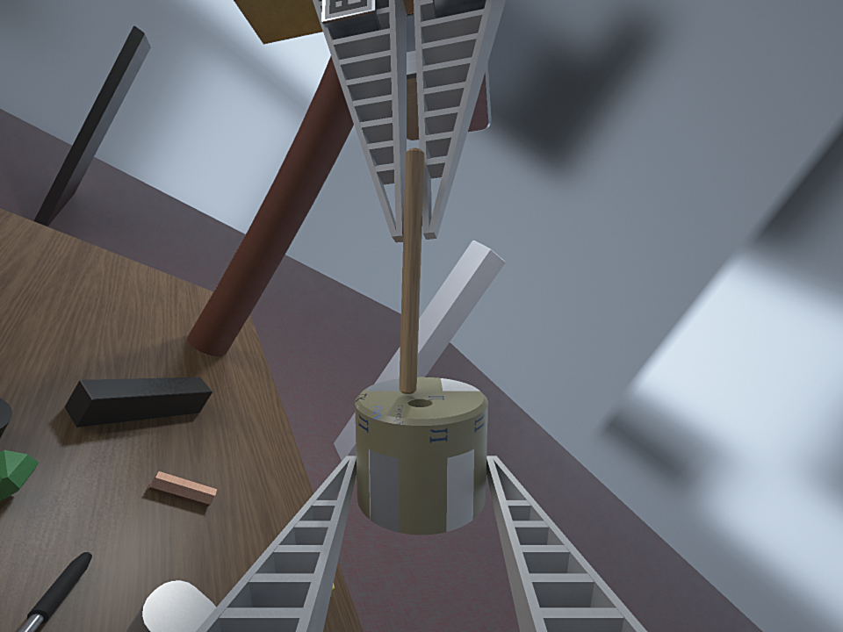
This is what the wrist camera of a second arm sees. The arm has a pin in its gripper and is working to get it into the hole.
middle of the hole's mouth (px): (420, 402)
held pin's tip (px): (407, 392)
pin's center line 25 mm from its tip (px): (410, 307)
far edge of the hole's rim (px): (419, 398)
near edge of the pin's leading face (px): (407, 394)
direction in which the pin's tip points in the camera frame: [-0.03, 0.99, 0.11]
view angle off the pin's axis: 73 deg
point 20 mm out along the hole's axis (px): (420, 332)
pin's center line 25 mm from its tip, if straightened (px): (407, 307)
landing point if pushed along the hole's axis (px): (407, 396)

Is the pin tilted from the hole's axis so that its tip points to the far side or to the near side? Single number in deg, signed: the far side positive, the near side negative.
-1

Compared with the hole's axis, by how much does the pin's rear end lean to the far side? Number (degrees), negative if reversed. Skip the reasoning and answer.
+1

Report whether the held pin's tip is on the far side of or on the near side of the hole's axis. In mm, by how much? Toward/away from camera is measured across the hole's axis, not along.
5.7 mm to the far side

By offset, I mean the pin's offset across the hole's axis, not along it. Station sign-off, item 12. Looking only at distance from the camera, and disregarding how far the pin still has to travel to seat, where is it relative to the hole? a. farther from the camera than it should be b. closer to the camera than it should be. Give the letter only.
a

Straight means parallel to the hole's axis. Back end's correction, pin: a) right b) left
b

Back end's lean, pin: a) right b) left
a

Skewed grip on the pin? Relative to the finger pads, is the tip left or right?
left
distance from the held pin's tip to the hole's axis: 6.7 mm
